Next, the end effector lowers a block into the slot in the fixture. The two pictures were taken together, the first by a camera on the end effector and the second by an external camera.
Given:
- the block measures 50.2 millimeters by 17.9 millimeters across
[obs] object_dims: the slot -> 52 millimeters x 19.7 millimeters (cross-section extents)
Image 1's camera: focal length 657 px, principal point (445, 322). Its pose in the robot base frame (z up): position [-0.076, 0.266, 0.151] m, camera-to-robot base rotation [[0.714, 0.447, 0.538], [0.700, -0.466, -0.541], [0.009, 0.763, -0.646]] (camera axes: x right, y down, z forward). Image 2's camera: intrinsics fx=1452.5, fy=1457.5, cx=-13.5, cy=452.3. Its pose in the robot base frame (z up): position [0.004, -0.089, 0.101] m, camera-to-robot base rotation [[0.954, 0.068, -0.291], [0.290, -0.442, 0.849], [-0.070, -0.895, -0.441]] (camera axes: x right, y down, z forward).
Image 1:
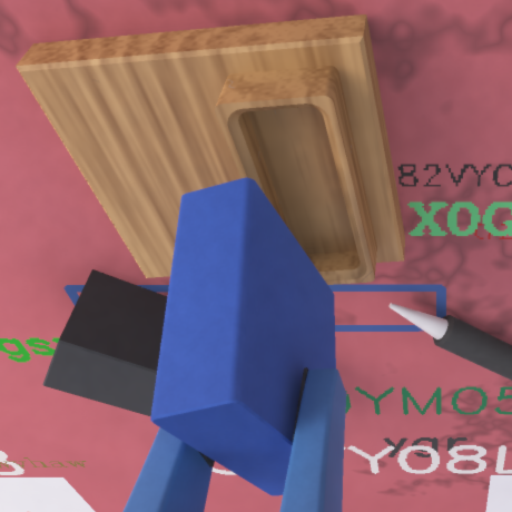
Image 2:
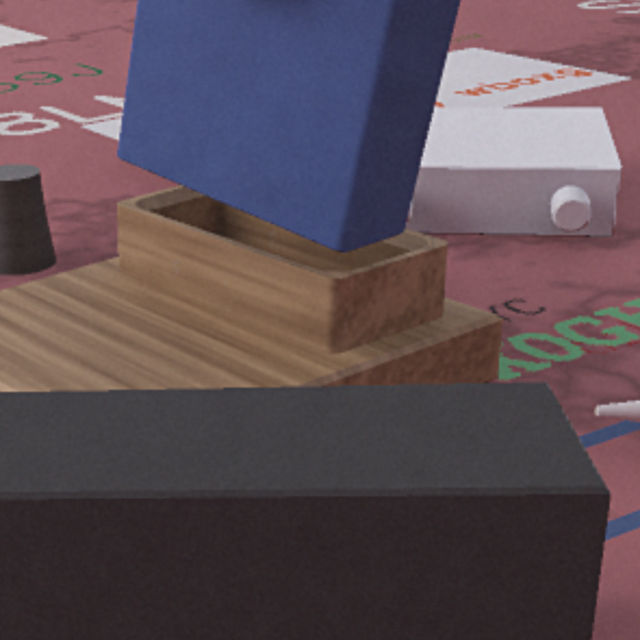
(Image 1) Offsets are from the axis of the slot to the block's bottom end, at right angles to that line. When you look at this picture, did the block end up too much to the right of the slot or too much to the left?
left
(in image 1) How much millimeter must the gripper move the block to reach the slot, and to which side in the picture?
6.7 mm to the right
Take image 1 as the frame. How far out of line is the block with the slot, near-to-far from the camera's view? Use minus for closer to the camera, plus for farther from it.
+10.5 mm
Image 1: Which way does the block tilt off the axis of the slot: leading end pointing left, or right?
left
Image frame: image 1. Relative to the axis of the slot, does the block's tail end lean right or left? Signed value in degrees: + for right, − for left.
8
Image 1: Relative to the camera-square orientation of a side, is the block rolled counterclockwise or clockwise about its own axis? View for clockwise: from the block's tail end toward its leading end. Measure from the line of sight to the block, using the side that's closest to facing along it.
counterclockwise
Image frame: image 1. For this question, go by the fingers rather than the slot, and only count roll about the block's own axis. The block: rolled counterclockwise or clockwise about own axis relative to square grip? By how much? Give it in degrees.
counterclockwise, 9 degrees
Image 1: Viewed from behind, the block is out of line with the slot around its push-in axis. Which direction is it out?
Counterclockwise
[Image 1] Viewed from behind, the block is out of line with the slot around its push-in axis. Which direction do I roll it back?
Clockwise
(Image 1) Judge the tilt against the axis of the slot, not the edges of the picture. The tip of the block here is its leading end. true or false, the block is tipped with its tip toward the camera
true
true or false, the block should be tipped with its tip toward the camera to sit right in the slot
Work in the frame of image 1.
false
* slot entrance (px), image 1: (304, 204)
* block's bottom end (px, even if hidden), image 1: (266, 251)
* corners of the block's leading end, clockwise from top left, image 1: (180, 195), (250, 176), (334, 295), (278, 308)
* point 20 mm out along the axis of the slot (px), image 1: (293, 260)
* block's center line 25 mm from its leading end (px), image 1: (262, 334)
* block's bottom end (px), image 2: (254, 193)
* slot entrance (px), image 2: (272, 221)
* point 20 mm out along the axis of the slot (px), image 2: (274, 109)
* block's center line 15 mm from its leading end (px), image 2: (270, 106)
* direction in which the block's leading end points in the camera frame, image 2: [-0.08, 0.86, 0.51]
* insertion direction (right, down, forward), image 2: [0.07, 0.89, 0.44]
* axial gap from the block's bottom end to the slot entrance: 0.0088 m
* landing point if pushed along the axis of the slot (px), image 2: (253, 243)
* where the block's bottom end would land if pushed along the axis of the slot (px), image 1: (272, 227)
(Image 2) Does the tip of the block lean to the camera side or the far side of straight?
It leans to the far side, by 3°.
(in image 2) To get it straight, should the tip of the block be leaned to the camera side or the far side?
Lean it 3° to the camera side.
